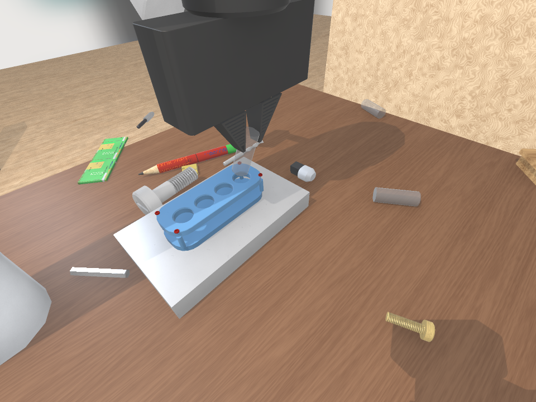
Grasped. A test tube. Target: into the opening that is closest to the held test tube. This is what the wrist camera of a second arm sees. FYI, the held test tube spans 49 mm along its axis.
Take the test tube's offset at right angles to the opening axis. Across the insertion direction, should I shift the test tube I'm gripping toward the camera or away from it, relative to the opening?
I should shift it toward the camera.

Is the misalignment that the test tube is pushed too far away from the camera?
Yes

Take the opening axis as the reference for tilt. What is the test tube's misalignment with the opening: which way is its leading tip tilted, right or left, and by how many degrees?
Left, 19 degrees
